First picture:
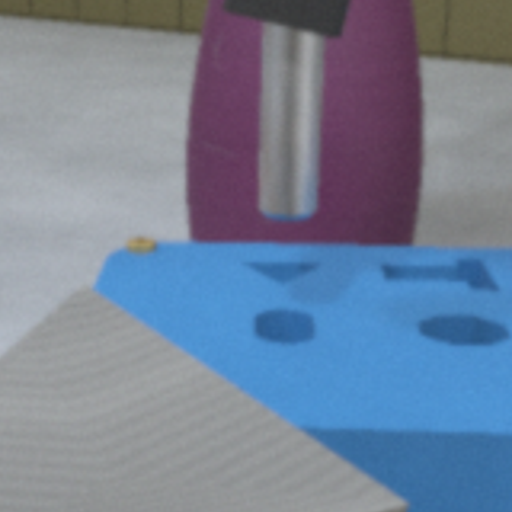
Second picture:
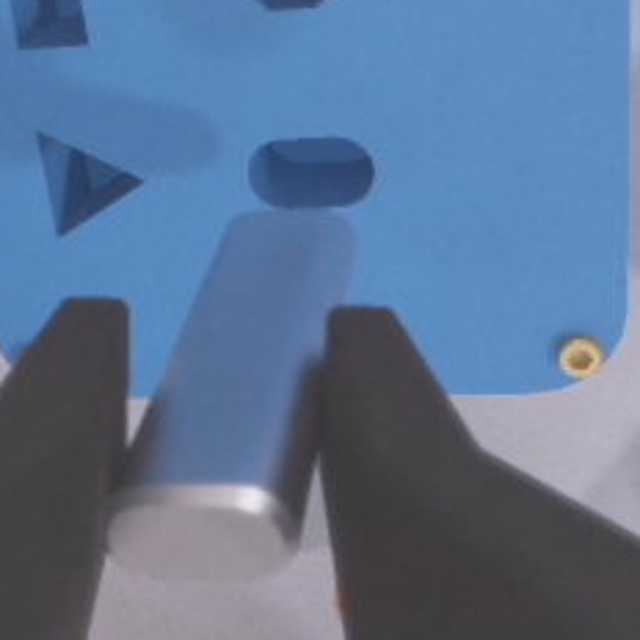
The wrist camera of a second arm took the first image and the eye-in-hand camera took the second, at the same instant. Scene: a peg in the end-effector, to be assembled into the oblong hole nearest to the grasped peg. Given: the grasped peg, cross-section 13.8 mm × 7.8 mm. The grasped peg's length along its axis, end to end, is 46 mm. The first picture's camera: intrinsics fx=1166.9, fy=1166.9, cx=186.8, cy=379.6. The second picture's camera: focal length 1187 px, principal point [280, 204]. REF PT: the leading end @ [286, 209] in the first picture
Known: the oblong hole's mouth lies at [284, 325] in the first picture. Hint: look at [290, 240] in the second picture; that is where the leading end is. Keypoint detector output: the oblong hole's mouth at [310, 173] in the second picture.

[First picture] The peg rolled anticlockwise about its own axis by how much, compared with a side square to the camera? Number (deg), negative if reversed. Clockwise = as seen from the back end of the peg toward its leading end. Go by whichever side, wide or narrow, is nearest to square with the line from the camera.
2
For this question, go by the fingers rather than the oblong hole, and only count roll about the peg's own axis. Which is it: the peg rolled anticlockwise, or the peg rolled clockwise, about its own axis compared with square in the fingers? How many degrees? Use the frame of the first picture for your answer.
9 degrees anticlockwise
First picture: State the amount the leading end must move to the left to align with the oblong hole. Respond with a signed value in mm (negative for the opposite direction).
0
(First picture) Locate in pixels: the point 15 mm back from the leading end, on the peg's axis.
[290, 99]
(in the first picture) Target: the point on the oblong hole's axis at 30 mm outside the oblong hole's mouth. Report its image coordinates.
[292, 114]
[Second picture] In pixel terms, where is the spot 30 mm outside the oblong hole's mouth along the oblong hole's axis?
[270, 298]
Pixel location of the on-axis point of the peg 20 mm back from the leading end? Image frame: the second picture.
[258, 341]
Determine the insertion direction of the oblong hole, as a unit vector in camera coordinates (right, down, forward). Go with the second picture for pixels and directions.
[0.15, -0.40, 0.90]
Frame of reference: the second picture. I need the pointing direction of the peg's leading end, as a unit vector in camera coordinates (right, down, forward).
[0.14, -0.40, 0.90]
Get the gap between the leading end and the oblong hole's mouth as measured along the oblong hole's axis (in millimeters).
17
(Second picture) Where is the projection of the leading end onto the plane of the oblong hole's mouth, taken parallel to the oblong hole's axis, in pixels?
[310, 176]
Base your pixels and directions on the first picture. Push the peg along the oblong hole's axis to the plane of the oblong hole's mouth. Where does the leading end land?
[282, 325]
